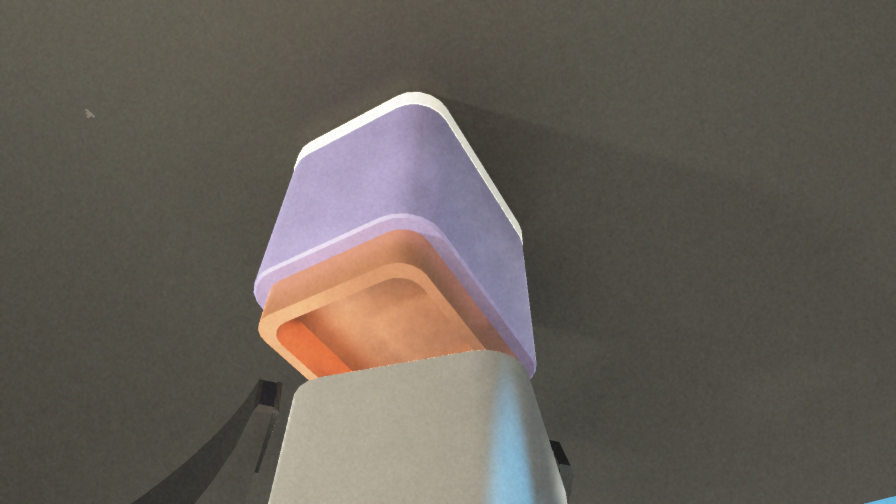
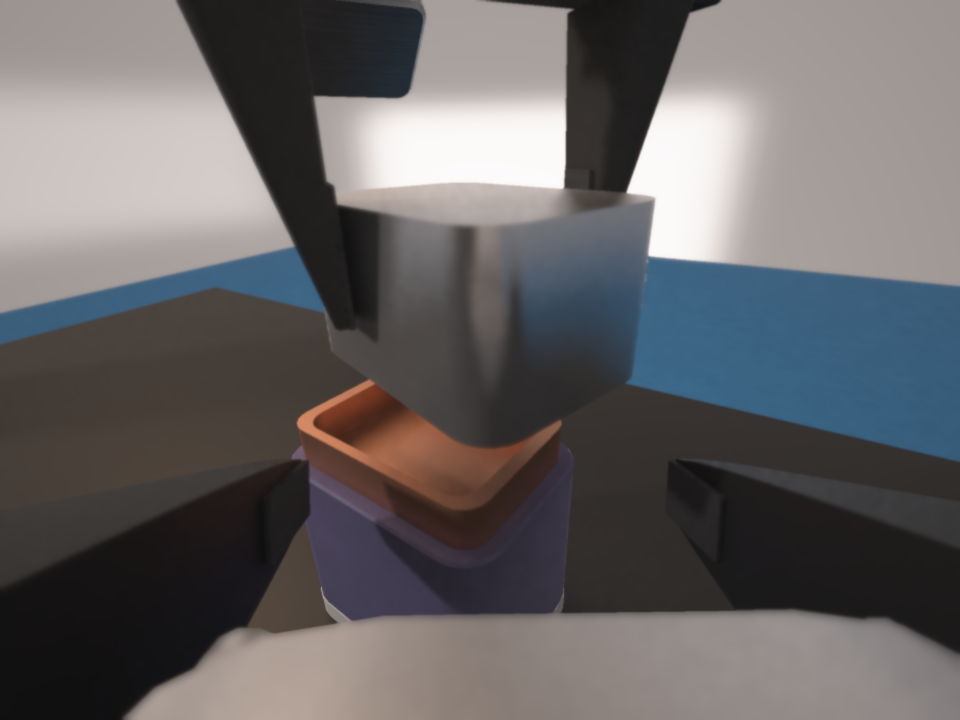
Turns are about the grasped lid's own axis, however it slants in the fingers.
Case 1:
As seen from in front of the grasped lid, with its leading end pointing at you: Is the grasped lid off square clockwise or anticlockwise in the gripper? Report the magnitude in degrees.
clockwise, 17°
